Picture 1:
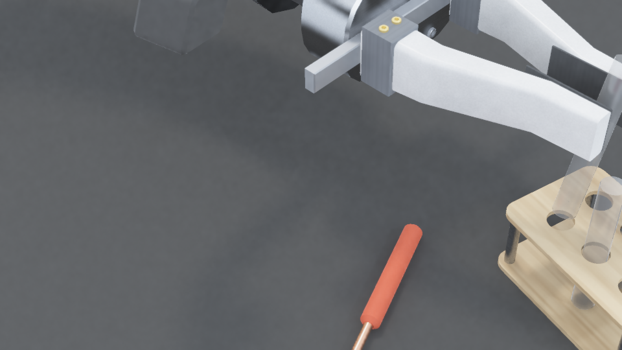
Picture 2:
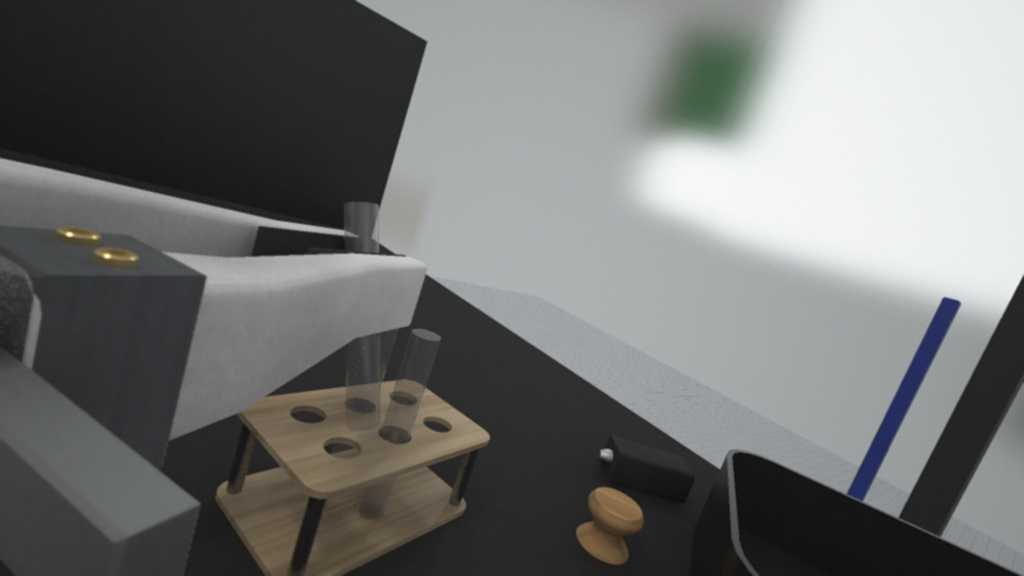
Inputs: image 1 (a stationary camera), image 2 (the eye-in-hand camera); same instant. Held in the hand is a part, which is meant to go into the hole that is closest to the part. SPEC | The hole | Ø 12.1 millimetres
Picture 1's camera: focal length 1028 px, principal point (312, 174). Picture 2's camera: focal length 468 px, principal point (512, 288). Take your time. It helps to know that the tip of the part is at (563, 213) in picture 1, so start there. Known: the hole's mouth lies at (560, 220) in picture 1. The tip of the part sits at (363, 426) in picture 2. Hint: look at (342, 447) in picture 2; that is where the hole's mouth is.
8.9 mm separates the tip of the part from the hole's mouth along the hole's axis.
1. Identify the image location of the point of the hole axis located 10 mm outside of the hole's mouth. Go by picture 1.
(564, 204)
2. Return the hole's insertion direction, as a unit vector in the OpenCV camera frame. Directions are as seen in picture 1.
[0.02, 0.71, 0.70]
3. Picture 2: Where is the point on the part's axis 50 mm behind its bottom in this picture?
(362, 271)
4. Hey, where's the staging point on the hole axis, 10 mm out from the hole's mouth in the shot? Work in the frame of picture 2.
(350, 420)
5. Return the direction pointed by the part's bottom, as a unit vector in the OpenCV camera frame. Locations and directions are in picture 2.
[0.00, 1.00, 0.01]
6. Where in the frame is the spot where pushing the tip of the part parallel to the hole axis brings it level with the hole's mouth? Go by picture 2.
(356, 450)
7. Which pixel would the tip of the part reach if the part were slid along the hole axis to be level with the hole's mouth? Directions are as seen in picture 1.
(560, 227)
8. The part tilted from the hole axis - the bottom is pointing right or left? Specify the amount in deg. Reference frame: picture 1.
Left, 9 degrees
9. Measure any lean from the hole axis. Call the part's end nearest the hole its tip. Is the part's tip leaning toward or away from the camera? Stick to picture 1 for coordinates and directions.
It's leaning toward the camera.
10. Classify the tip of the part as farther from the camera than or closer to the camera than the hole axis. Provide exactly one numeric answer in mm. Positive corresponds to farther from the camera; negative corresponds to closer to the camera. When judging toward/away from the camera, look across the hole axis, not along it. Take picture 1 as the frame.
-4
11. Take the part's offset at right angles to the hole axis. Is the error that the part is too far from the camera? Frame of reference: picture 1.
No
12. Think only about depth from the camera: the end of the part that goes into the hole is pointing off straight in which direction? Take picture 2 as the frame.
Toward the camera
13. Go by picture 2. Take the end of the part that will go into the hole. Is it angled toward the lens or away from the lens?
Toward the lens
